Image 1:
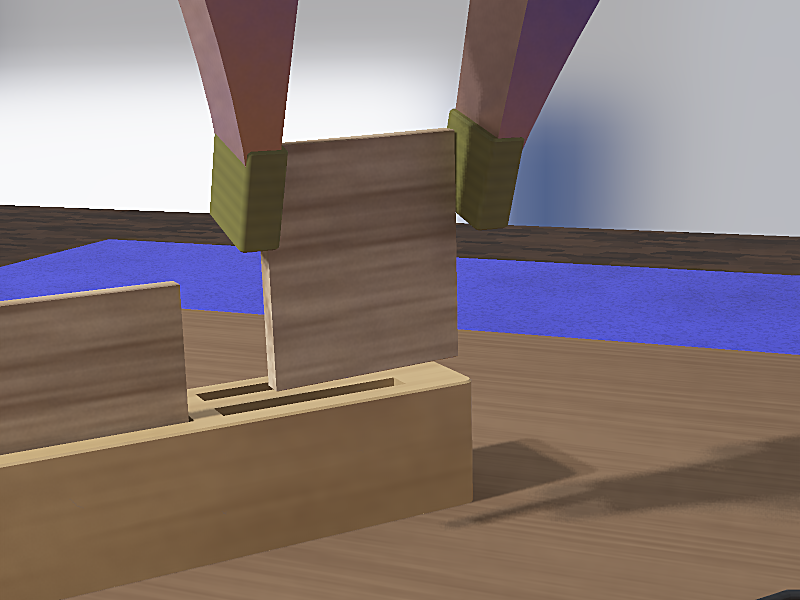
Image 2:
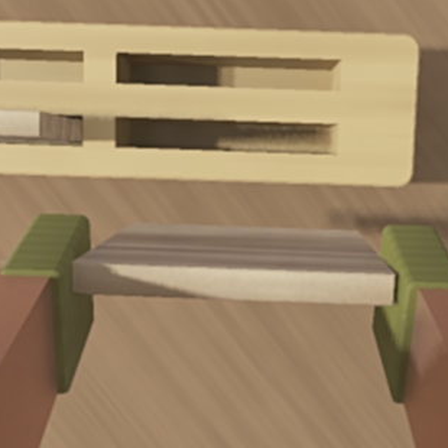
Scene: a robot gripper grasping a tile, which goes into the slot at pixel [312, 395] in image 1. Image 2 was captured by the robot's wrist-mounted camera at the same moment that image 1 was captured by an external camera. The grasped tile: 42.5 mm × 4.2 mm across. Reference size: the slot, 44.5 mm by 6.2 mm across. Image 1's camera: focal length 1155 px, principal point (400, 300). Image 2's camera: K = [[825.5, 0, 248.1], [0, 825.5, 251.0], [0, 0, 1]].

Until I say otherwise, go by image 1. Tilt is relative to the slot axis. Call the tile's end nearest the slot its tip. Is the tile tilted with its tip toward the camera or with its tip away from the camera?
It's tilted 2° with its tip away from the camera.

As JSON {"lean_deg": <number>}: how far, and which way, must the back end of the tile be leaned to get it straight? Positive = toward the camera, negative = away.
{"lean_deg": -2}

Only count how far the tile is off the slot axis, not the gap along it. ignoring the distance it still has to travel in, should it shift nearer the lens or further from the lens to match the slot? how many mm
further from the lens, 15.8 mm

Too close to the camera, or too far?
Too close.
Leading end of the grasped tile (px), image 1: (366, 371)
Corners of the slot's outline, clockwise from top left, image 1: (213, 408), (393, 377), (406, 383), (223, 415)
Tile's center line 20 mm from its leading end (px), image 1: (362, 278)
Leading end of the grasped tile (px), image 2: (244, 237)
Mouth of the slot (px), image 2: (226, 135)
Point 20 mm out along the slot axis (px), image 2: (223, 132)
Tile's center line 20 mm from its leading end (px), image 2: (240, 252)
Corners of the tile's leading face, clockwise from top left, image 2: (133, 222), (356, 230), (355, 252), (132, 244)
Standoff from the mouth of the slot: 9.8 mm
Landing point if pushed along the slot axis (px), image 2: (244, 233)
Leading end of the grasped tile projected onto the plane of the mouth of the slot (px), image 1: (367, 415)
